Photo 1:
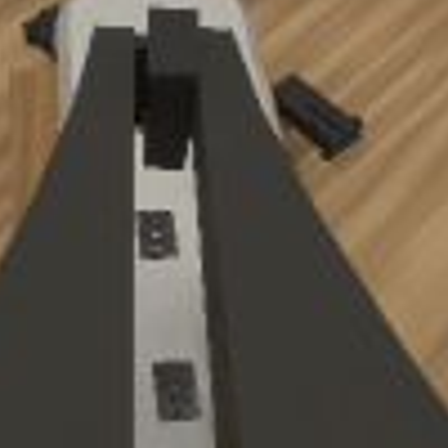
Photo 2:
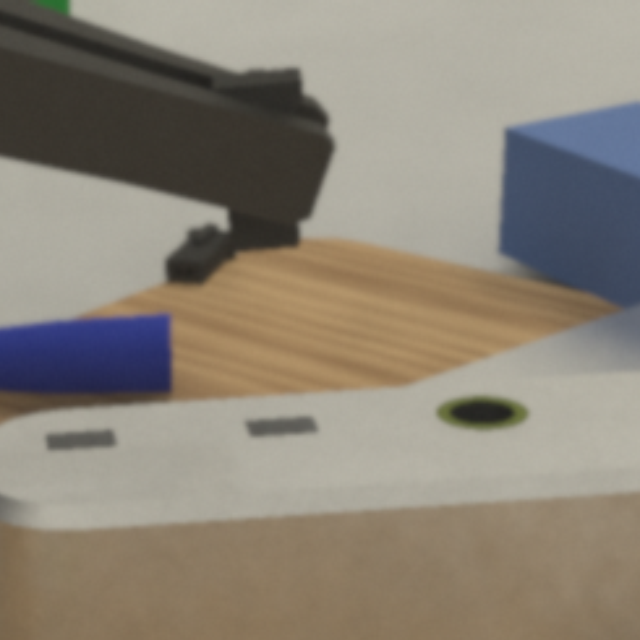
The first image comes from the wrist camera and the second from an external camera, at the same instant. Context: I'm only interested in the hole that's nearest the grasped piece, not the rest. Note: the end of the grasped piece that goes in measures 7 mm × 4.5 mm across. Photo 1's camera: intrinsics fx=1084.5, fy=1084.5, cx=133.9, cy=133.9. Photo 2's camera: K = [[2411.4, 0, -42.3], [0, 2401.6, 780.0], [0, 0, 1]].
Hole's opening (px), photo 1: (156, 234)
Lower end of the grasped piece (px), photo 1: (164, 144)
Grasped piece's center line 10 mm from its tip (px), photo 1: (169, 85)
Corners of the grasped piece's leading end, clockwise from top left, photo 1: (143, 118), (184, 119), (185, 171), (143, 170)
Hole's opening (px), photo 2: (281, 426)
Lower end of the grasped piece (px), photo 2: (264, 244)
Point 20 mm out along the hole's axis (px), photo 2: (282, 240)
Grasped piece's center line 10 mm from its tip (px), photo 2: (260, 146)
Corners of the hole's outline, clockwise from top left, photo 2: (243, 420), (312, 415), (320, 432), (249, 437)
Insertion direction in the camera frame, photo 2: [0.06, 0.86, 0.50]
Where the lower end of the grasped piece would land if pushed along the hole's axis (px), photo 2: (263, 427)
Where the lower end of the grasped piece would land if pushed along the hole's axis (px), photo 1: (157, 246)
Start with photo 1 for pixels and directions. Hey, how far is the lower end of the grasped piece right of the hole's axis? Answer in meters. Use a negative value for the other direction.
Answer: 0.000
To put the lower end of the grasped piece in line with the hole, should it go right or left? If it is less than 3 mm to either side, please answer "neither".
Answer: neither
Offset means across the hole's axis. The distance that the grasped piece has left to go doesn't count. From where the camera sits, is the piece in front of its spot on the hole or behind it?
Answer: in front
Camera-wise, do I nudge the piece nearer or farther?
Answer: farther
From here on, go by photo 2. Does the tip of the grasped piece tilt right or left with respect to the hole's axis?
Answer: Right
